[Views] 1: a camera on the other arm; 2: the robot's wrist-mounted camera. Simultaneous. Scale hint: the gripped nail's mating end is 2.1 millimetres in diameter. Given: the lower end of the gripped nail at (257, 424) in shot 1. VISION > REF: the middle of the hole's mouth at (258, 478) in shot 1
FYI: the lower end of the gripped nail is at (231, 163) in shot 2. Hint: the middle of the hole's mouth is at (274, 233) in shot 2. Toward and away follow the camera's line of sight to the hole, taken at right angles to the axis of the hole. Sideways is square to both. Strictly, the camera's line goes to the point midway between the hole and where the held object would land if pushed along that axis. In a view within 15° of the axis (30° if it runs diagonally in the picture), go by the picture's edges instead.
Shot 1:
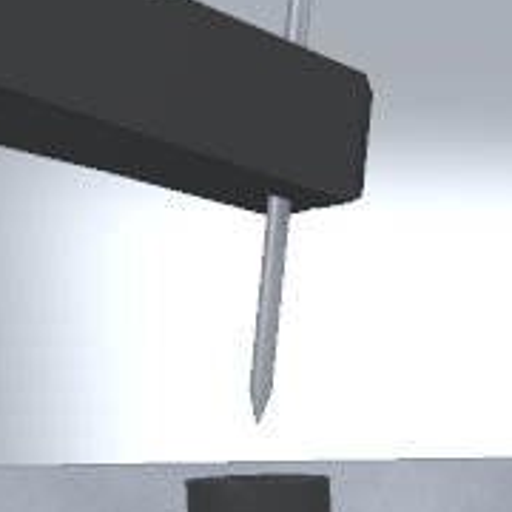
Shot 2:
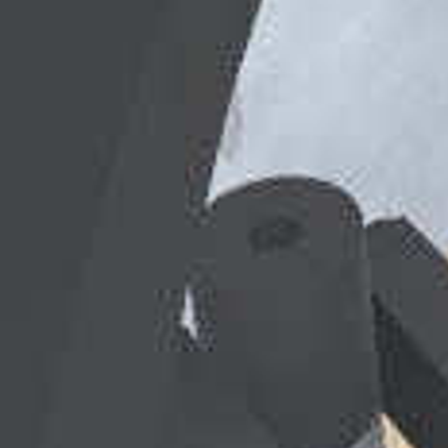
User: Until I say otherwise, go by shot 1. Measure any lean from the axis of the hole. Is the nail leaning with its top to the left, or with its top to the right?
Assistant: Top to the right
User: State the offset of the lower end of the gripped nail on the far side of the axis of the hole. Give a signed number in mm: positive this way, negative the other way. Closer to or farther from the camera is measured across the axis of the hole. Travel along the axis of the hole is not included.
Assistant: 3.8
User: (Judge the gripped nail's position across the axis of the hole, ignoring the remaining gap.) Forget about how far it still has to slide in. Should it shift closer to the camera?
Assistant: Yes
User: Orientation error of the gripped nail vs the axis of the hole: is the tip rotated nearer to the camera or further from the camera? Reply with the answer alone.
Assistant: Nearer
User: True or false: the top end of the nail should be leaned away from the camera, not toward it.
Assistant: False
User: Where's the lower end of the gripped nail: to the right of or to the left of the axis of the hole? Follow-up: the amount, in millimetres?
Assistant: Right, 0.2 mm
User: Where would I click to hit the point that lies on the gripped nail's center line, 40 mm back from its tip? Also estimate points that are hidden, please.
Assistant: (298, 15)
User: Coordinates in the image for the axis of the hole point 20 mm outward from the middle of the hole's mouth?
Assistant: (245, 263)
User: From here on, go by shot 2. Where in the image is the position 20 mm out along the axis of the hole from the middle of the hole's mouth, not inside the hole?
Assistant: (248, 21)
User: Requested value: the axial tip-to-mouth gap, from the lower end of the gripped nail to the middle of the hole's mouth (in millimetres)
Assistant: 5.0 mm
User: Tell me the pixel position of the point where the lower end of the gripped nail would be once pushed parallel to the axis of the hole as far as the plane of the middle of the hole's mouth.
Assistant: (238, 214)
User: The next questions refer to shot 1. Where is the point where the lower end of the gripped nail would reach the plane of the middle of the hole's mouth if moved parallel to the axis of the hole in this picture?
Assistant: (260, 476)
